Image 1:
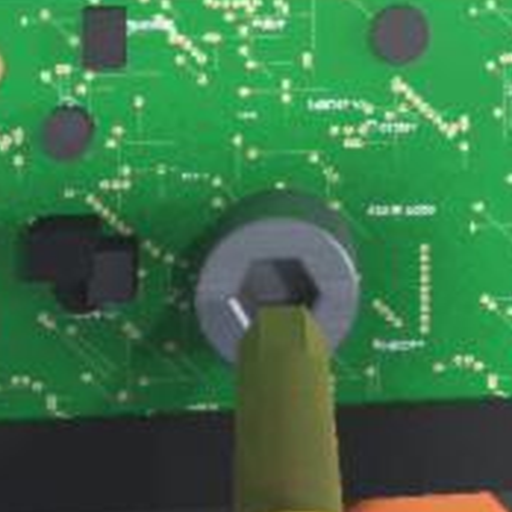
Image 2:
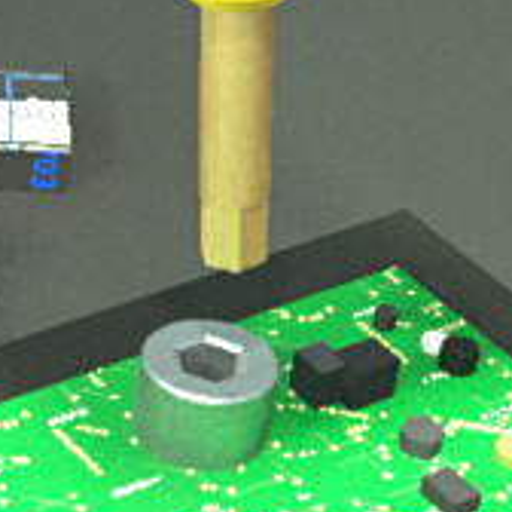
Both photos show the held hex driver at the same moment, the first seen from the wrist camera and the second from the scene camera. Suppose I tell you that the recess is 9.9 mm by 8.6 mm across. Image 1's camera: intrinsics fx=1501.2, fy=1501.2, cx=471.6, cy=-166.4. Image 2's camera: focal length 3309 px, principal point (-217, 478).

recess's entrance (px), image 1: (276, 298)
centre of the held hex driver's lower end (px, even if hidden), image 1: (282, 339)
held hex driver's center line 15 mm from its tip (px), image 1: (285, 420)
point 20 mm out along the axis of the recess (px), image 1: (272, 366)
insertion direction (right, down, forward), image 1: [-0.10, -0.05, 0.99]
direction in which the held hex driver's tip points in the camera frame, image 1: [-0.14, -0.20, 0.97]
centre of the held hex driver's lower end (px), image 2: (233, 257)
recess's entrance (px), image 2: (210, 358)
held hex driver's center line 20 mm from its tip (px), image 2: (235, 124)
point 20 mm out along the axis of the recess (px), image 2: (229, 240)
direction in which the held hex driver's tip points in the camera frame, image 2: [0.06, 0.84, 0.54]
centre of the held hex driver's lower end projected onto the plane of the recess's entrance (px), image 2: (215, 370)
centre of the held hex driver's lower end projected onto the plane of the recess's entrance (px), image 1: (285, 277)
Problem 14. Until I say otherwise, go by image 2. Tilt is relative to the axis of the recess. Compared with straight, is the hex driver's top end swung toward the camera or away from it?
The top end is swung away from the camera.
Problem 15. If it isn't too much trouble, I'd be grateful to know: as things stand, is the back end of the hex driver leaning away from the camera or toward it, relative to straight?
Away
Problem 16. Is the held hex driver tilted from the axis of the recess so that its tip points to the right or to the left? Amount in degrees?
7° right
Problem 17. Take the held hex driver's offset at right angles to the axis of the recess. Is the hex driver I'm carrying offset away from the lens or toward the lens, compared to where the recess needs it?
It's offset toward the lens.
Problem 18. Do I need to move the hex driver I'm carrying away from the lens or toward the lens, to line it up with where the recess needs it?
I need to move it away from the lens.
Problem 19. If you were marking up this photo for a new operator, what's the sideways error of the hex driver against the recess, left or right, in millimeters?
Right, 0.9 mm
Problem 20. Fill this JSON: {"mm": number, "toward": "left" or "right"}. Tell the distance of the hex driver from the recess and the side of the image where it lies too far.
{"mm": 0.9, "toward": "right"}
